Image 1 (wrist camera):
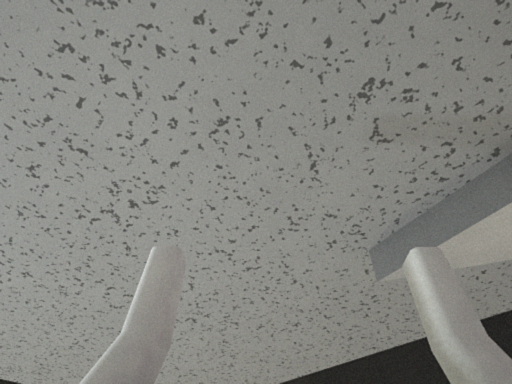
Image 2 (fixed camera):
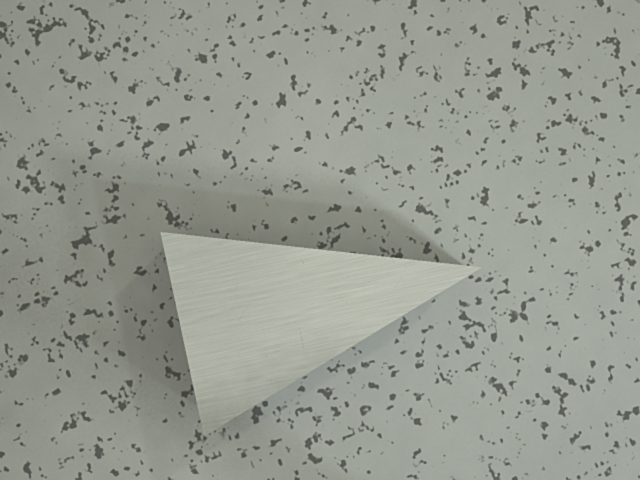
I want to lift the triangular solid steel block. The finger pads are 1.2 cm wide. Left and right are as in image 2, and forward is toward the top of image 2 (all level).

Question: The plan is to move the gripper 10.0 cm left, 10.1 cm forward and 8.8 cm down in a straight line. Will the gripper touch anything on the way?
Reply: Yes.
